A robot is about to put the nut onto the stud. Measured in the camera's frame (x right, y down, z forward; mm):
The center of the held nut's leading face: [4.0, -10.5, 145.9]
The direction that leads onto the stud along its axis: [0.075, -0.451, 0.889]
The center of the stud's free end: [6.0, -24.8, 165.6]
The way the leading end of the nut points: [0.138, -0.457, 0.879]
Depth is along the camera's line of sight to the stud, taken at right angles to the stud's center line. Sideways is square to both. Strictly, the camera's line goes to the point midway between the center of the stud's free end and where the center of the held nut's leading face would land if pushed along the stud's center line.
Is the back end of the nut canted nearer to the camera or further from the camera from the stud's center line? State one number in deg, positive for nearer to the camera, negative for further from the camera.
-1

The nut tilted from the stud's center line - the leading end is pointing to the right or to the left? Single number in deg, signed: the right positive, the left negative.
4

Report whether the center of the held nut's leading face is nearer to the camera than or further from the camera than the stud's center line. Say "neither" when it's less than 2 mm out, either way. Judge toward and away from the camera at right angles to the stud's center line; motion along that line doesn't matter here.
further
